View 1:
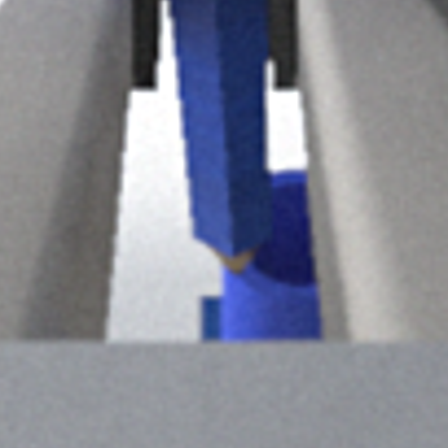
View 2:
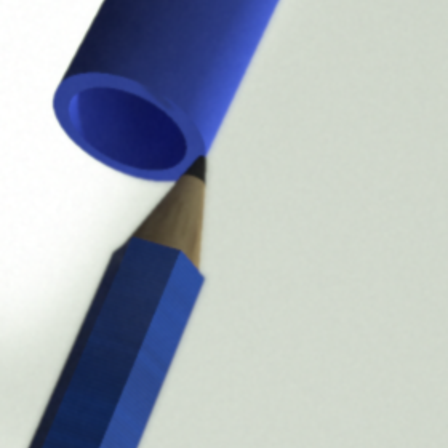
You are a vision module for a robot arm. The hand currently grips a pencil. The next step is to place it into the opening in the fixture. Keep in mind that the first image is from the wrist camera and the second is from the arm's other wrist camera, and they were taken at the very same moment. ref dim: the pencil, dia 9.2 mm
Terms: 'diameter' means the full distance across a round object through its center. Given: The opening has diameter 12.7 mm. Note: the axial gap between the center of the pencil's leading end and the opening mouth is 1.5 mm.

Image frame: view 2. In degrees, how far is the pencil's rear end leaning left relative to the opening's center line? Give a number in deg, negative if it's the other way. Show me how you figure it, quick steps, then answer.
Leading end at (202, 157)
20 mm back along its center line: (128, 335)
If it were straight, that would be at (121, 331)
The difference has a component of 8.6 px right
At about 11.02 px/mm, that's 8.6 / 11.02 = 0.8 mm
Its rear end leans asin(0.8 / 20) = 2° that way, so its leading end points left
Answer: -2
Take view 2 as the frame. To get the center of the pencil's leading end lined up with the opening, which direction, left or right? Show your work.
Leading end at (202, 157), opening at (127, 130)
Gap along the axis ≈ 1.5 mm
Pushed straight in, it lands at (208, 145)
Its miss has a component of 80.0 px right
Scale that way ≈ 10.21 px/mm
Offset = 80.0 / 10.21 = 7.8 mm
Answer: left
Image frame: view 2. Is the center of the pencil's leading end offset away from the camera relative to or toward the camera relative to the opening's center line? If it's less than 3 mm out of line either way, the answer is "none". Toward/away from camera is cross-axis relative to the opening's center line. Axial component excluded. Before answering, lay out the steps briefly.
View 2: leading end at (202, 157), opening at (127, 130)
View 1: leading end at (236, 272), opening at (298, 233)
Let g be the gap along the axis, d the offset away from view 2's camera, and s the offset to the right in view 2
s ≈ 7.8 mm
In view 2 it looks -0.8 mm out along the axis: 0.85 g + 0.53 d - 0.02 s = -0.8
In view 1 it looks -4.7 mm out along the axis: 0.46 g + 0.84 d - 0.29 s = -4.7
Solving: g = 1.6 mm, d = -3.8 mm
Answer: toward
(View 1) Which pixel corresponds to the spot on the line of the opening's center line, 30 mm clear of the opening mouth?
(310, 86)
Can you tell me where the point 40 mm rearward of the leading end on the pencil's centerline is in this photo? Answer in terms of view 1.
(222, 67)
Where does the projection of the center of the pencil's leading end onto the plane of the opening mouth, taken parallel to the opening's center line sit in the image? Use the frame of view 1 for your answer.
(236, 278)
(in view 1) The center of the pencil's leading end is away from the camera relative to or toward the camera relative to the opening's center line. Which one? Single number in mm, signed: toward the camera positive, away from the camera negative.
5.8
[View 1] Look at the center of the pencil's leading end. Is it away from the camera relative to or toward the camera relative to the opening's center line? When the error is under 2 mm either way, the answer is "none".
toward
